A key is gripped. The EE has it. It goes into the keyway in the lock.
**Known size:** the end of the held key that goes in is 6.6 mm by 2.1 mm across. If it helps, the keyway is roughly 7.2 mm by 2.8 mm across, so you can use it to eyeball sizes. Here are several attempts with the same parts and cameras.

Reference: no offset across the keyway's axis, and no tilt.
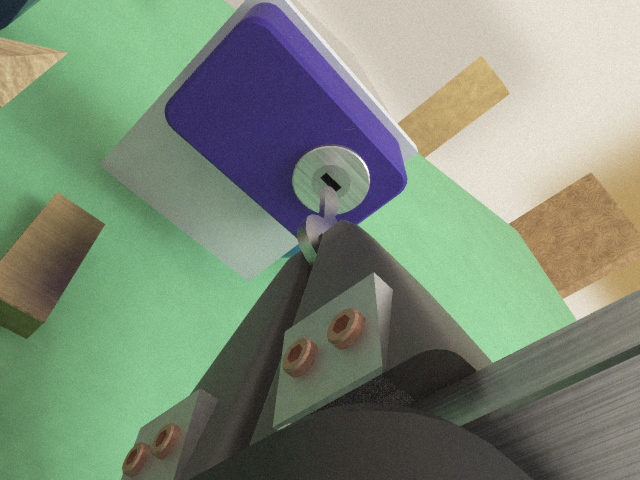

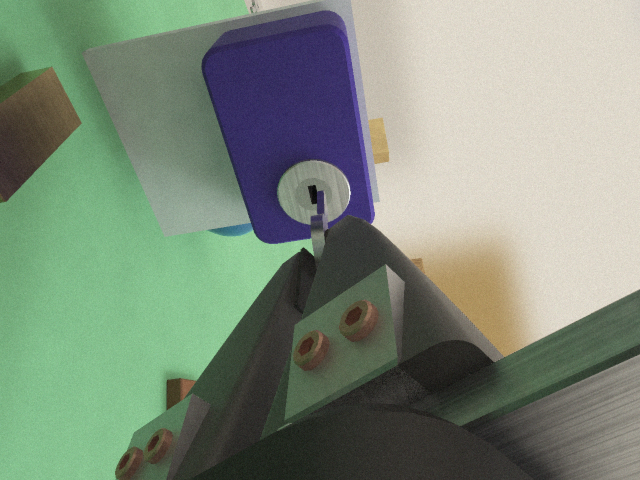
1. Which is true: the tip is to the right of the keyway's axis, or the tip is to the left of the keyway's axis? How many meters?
0.0028 m right
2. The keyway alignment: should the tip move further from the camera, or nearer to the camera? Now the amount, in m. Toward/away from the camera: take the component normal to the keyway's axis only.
0.0063 m further
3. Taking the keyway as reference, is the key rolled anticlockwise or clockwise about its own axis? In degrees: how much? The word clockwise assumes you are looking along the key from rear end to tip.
0°
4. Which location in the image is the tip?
(322, 195)

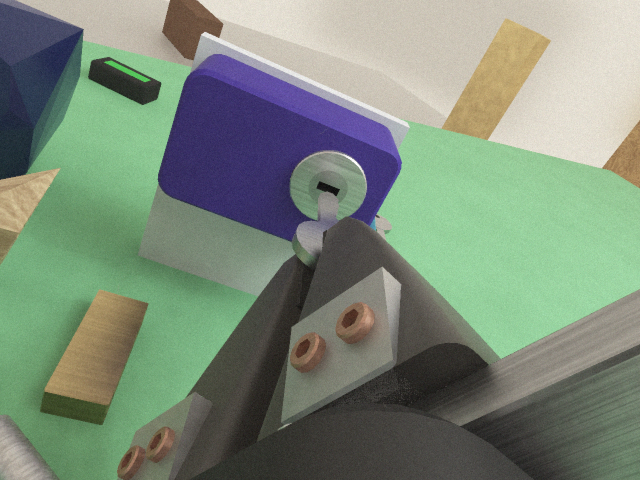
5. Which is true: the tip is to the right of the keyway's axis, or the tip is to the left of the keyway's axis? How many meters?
0.0002 m right
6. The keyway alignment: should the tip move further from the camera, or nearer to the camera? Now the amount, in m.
0.0001 m nearer
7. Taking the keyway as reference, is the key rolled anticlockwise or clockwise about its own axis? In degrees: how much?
0°
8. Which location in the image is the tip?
(329, 195)

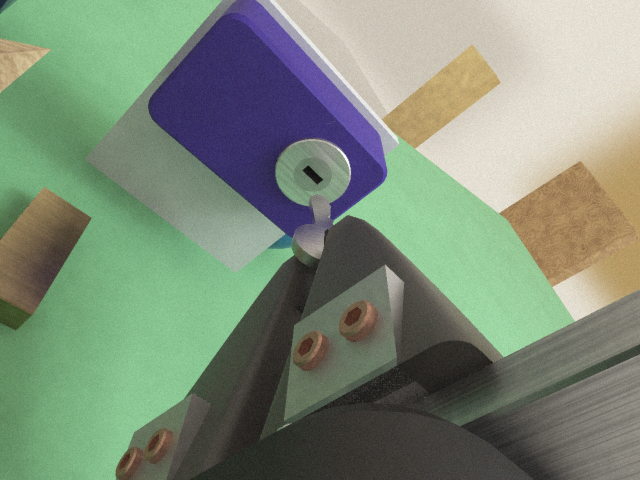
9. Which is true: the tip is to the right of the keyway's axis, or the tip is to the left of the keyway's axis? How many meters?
0.0023 m right
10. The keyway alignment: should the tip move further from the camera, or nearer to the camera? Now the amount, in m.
0.0024 m nearer
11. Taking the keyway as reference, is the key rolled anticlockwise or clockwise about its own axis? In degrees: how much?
30° anticlockwise
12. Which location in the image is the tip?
(318, 198)

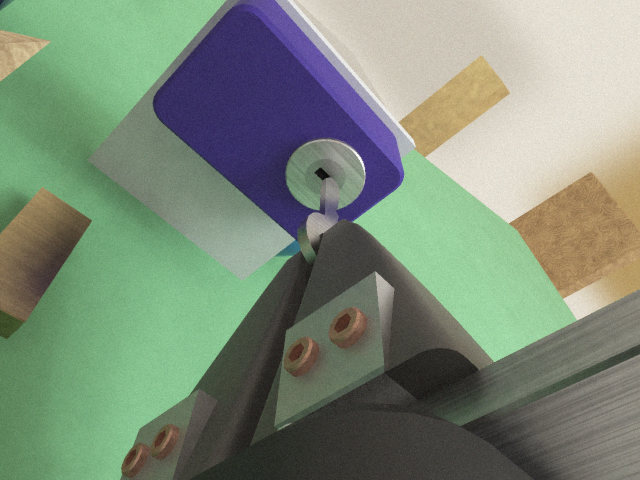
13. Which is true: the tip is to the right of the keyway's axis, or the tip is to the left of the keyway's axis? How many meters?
0.0019 m right
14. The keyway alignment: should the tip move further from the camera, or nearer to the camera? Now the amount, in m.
0.0002 m nearer
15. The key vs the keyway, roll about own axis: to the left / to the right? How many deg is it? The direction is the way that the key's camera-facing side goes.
0°
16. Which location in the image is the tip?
(331, 181)

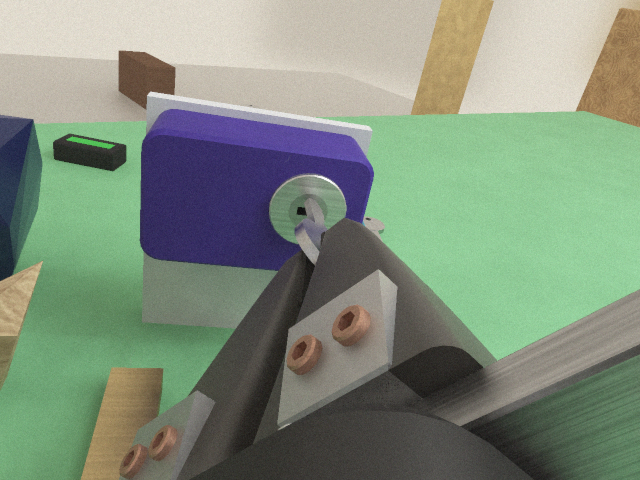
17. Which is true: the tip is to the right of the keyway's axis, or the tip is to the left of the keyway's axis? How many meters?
0.0020 m right
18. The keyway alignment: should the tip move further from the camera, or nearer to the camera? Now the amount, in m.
0.0030 m further
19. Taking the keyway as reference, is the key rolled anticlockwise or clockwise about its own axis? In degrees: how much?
36° clockwise
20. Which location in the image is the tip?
(312, 203)

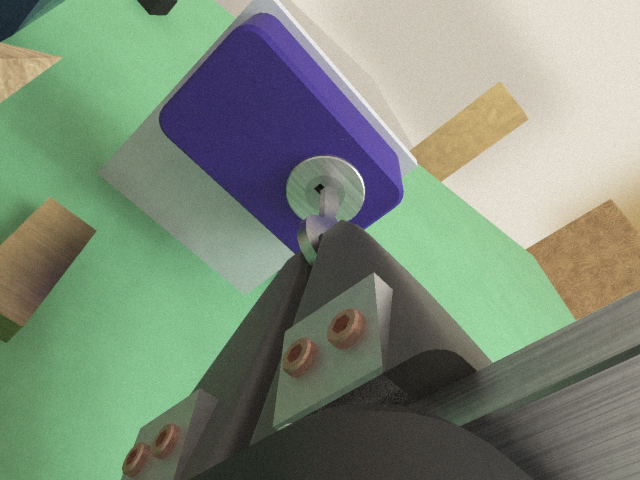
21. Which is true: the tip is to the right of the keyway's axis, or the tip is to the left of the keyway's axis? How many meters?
0.0016 m right
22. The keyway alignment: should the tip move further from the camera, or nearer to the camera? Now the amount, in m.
0.0016 m further
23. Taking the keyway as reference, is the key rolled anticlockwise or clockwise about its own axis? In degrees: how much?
0°
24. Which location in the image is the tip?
(330, 190)

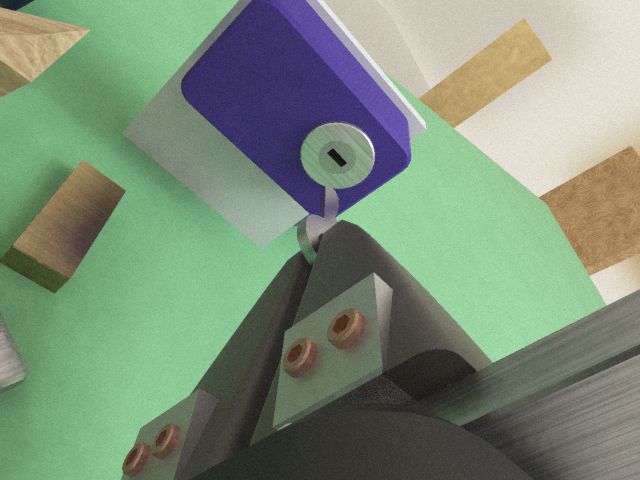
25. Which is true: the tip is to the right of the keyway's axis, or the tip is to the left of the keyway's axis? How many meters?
0.0005 m left
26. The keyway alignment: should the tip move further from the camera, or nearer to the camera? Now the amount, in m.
0.0024 m nearer
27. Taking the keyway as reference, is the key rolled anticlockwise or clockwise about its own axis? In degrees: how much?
0°
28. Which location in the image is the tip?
(330, 190)
